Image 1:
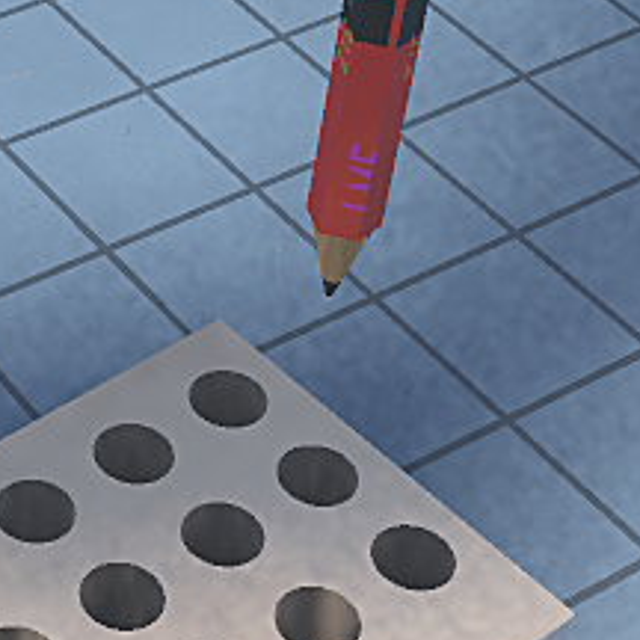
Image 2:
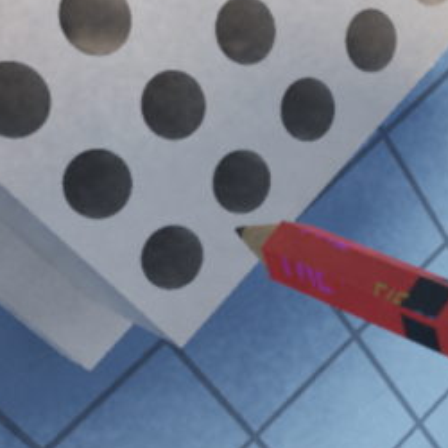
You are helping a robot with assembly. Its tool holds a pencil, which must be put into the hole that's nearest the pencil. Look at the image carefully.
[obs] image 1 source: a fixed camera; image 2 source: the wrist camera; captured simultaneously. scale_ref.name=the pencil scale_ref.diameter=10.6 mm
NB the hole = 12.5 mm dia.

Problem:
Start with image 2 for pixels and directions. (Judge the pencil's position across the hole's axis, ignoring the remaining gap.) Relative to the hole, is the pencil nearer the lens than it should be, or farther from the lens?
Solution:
Farther
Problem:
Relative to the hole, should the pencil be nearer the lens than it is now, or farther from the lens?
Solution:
Nearer
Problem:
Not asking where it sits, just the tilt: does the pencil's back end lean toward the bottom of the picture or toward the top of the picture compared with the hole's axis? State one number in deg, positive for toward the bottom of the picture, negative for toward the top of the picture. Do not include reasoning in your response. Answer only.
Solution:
0
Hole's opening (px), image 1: [317, 475]
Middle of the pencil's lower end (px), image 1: [328, 294]
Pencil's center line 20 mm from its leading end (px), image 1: [349, 187]
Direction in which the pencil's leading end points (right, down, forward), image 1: [-0.03, 0.78, 0.62]
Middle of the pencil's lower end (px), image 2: [237, 229]
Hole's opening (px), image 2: [98, 184]
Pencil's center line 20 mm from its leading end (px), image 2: [311, 260]
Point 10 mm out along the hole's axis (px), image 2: [127, 196]
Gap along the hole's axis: 37.8 mm
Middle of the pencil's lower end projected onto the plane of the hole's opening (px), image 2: [118, 180]
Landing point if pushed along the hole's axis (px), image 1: [293, 475]
